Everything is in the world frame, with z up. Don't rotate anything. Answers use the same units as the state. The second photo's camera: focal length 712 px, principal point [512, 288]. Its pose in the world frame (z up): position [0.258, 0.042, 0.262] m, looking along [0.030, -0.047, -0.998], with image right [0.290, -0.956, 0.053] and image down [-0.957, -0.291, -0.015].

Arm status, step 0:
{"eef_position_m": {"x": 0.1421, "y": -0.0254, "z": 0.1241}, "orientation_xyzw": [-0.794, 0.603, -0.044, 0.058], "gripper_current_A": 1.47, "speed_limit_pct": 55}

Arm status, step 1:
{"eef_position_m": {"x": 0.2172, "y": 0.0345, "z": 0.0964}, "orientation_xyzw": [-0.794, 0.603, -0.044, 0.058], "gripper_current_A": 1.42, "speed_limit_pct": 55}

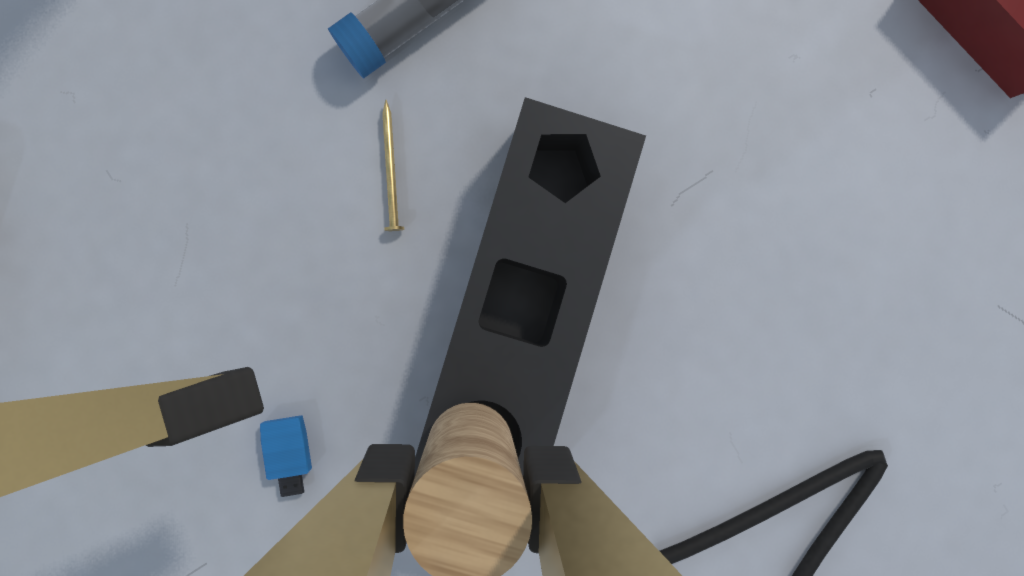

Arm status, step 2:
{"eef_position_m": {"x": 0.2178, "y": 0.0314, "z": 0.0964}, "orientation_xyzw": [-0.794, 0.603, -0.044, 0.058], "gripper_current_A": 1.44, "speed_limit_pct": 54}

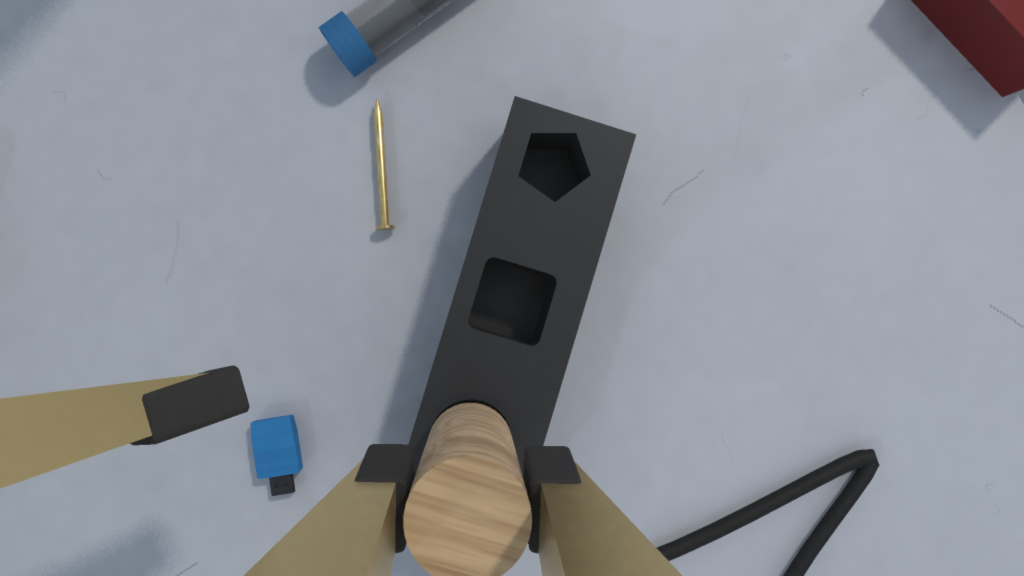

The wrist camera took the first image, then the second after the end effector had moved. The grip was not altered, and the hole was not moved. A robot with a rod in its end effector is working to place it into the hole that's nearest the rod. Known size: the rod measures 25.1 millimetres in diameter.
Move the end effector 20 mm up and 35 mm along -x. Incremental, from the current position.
{"x": -0.0350, "y": 0.0000, "z": 0.0200}
